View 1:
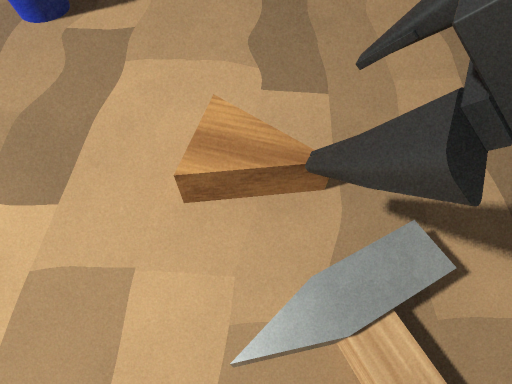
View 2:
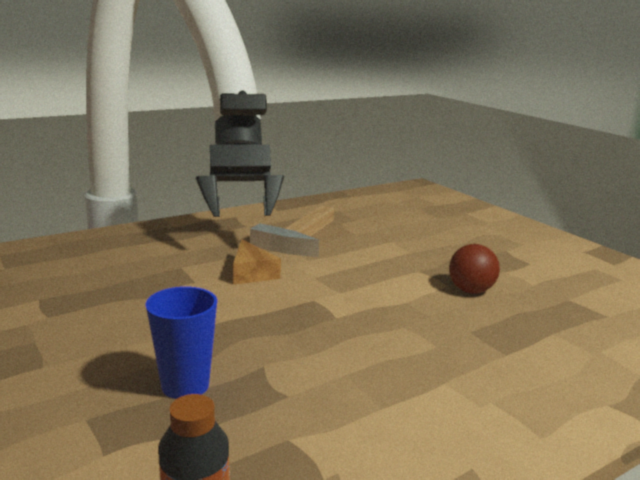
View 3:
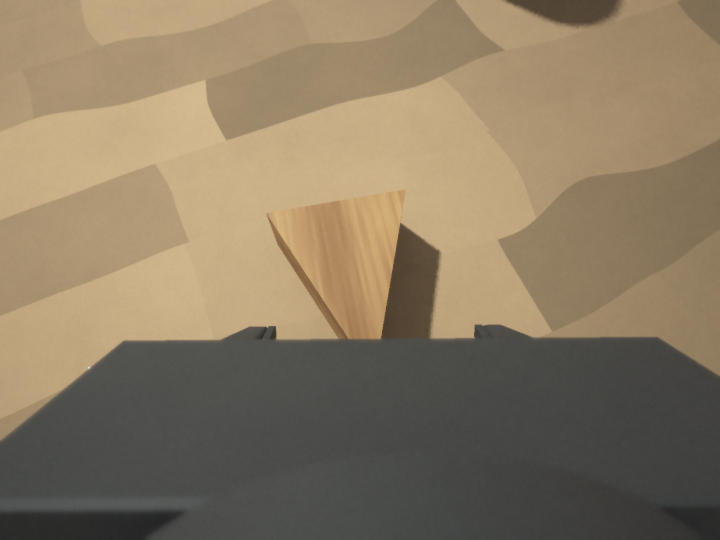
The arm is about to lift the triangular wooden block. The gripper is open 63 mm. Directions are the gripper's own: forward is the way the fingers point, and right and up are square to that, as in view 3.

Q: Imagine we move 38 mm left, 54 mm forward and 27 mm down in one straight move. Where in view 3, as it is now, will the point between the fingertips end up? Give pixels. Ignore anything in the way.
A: (287, 339)

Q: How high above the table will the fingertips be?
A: 9 mm

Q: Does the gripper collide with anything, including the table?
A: Yes
